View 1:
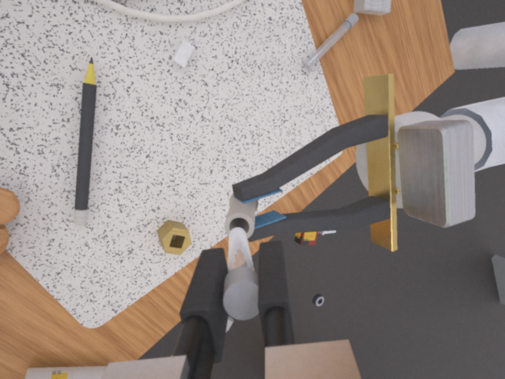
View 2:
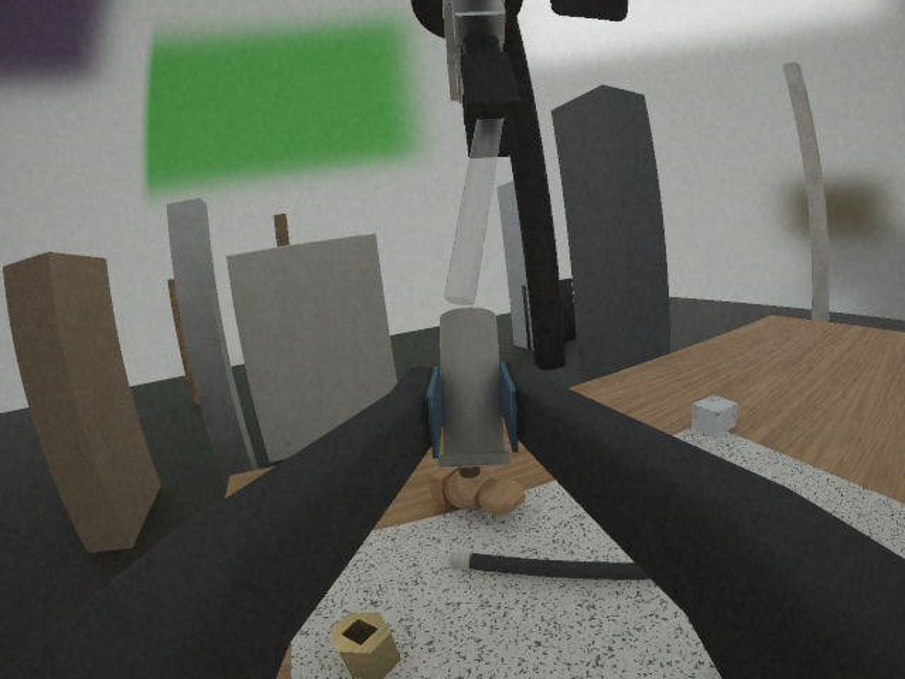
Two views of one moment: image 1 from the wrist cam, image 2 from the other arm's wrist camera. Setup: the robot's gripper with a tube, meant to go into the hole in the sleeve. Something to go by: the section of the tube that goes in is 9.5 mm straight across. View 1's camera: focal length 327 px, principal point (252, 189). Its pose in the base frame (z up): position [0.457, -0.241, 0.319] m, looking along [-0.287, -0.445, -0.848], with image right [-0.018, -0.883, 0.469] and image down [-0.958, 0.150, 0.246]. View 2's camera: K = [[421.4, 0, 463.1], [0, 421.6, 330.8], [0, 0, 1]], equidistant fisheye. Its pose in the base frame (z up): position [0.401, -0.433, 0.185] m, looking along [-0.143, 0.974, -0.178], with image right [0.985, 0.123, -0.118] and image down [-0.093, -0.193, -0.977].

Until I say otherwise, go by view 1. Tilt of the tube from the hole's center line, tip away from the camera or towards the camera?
away

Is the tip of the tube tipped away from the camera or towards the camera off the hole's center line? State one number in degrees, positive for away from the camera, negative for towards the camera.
+14

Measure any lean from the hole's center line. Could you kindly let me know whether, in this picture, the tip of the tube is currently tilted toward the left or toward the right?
The tip is tilted toward the left.

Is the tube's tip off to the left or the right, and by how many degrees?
The left, 3°

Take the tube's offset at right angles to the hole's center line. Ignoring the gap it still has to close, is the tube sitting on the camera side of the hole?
No

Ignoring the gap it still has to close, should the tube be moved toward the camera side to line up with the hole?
Yes
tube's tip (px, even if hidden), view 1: (237, 235)
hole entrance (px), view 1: (239, 227)
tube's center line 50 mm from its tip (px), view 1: (240, 262)
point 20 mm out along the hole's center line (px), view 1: (236, 243)
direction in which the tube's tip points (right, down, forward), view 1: [-0.06, -0.07, 1.00]
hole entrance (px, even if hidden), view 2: (467, 318)
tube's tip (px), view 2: (459, 301)
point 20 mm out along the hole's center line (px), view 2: (465, 258)
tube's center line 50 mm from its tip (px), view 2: (482, 163)
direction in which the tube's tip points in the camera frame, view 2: [-0.16, 0.97, -0.20]
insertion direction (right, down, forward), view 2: [0.04, 0.94, -0.33]
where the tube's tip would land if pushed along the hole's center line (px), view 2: (459, 319)
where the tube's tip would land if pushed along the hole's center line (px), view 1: (238, 231)
